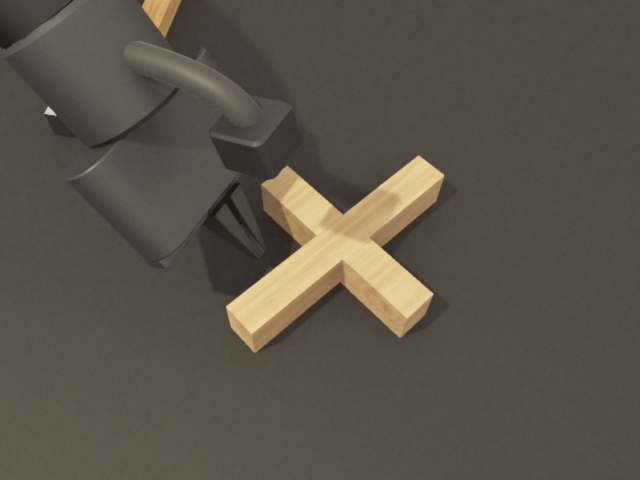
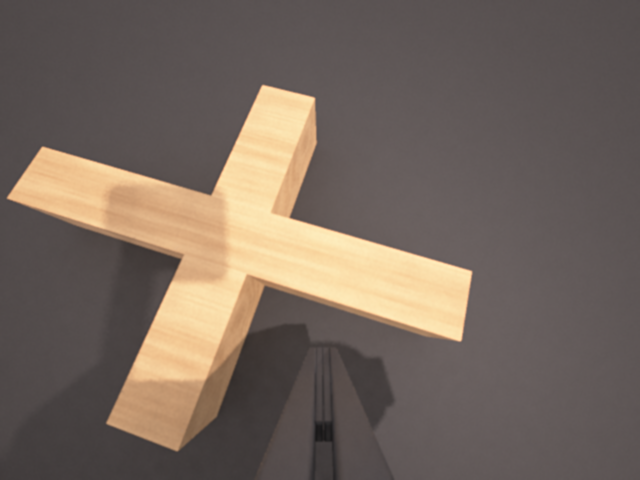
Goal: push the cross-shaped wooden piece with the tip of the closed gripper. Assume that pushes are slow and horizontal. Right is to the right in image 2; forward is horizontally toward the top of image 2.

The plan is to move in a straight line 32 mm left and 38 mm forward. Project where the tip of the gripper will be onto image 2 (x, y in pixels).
(236, 243)

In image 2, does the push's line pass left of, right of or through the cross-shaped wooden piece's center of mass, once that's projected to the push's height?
Through it

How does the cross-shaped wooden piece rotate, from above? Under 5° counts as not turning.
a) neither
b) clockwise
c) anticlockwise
a
